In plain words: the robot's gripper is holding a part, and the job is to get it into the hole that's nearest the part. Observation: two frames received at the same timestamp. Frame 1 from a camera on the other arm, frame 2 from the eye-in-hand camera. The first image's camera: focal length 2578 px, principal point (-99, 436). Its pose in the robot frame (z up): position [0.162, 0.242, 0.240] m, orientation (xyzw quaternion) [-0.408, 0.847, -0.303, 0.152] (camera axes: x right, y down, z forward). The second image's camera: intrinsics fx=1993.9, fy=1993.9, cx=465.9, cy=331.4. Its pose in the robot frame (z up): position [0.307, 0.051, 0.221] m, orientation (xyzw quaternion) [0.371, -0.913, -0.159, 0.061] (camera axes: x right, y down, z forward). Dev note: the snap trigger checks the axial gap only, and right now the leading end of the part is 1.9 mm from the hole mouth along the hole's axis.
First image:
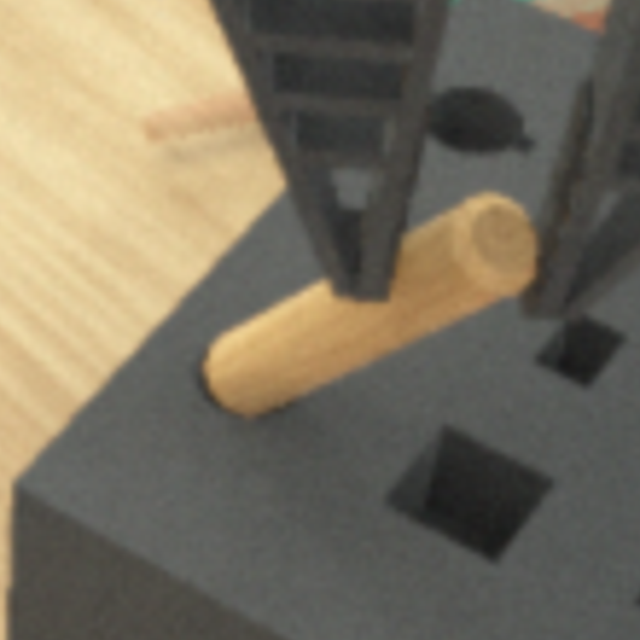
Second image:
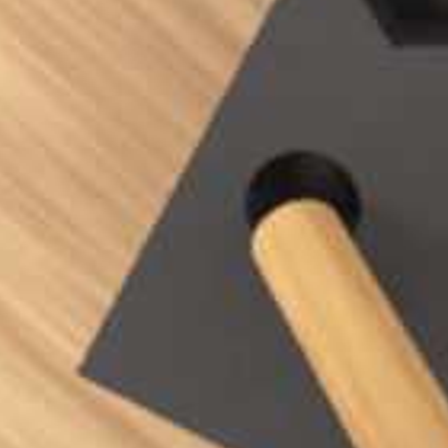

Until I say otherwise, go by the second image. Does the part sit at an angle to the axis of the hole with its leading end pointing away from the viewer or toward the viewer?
toward
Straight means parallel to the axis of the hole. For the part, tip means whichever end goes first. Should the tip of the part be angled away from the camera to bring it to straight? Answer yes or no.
yes
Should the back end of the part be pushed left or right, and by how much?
Left, 29.6°
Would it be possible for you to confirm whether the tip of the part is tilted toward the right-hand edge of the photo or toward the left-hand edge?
It is tilted toward the left-hand edge.
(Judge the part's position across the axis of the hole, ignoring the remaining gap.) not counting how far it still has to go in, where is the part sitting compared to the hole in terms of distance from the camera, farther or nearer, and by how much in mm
farther, 2.1 mm
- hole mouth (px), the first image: (248, 375)
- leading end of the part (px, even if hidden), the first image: (240, 376)
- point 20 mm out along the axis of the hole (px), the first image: (267, 246)
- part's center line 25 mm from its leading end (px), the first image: (359, 314)
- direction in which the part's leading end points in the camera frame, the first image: [-0.34, 0.22, 0.91]
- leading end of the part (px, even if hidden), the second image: (291, 230)
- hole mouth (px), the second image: (302, 207)
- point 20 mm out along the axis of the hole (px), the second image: (284, 269)
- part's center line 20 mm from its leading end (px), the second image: (365, 360)
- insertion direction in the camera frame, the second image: [0.01, -0.34, 0.94]
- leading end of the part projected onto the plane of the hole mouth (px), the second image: (293, 225)
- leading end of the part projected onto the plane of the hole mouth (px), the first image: (239, 388)
